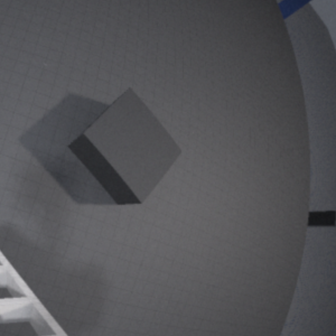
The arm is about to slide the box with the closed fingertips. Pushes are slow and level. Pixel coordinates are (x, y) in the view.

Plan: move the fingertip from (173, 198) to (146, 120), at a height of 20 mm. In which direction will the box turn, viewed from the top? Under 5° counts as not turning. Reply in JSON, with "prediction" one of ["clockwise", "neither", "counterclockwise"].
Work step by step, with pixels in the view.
In the view, it goes mostly up.
The center of mass is at (125, 148).
The push's line passes right of the center of mass.
Pushing up, right of the center of mass, turns it counterclockwise.
Answer: {"prediction": "counterclockwise"}
